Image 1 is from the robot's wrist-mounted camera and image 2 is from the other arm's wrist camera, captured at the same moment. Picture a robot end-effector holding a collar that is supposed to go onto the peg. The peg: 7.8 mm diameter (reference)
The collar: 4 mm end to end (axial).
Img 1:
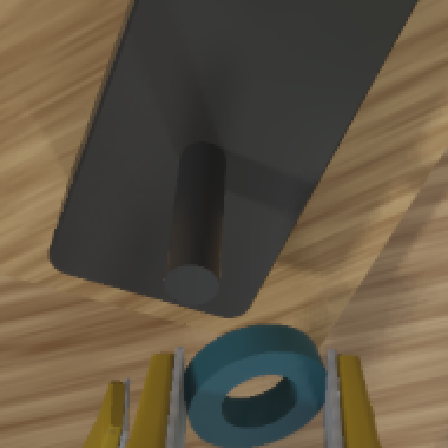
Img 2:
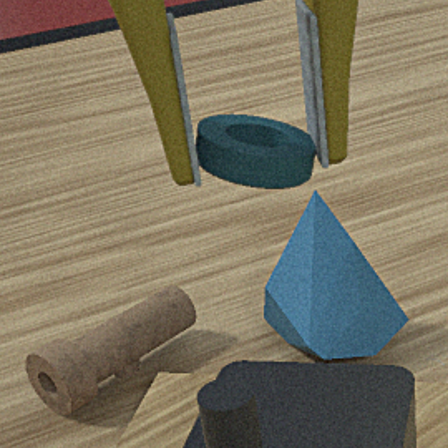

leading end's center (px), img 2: [253, 166]
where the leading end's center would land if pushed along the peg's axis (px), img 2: [275, 336]
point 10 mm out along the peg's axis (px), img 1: [186, 338]
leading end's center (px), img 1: [250, 371]
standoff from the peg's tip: 26 mm
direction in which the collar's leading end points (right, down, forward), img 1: [-0.25, -0.60, 0.76]

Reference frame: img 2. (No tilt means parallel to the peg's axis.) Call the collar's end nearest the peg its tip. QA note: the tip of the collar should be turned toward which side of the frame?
Right

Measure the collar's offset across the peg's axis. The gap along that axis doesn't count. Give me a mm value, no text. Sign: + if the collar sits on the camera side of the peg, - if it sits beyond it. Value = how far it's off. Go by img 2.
-13

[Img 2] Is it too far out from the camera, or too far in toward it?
Too far out from the camera, 13 mm.
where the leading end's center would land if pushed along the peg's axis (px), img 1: [253, 218]
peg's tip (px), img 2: [225, 393]

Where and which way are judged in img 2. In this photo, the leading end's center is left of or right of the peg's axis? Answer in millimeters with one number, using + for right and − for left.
8

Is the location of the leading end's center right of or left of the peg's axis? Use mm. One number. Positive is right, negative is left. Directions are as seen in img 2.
8
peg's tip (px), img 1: [191, 285]
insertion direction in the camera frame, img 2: [0.07, 0.82, 0.56]
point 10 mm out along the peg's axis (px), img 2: [214, 329]

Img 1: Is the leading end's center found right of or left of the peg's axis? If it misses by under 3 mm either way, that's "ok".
right

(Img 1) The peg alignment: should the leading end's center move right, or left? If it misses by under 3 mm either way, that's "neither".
left
